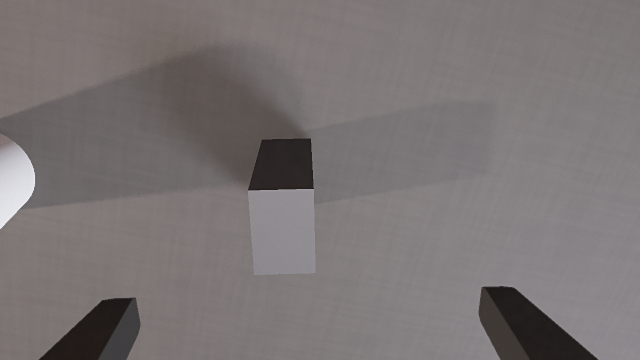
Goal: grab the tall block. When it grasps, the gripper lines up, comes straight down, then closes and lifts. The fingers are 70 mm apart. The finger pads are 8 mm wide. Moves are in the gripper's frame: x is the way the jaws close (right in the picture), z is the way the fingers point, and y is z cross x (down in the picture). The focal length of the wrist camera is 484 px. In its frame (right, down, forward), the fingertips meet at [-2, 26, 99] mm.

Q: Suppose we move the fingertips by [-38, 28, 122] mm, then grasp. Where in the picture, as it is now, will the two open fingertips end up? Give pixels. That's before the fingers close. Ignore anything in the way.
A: [147, 201] and [301, 197]

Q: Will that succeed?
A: No

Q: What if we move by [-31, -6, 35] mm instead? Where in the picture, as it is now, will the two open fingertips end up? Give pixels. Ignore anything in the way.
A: [58, 216] and [323, 209]

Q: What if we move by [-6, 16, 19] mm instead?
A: [149, 320] and [426, 311]

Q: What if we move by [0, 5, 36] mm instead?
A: [181, 244] and [434, 237]

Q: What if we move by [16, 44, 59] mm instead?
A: [256, 309] and [454, 303]

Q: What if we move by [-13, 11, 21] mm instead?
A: [118, 299] and [395, 290]
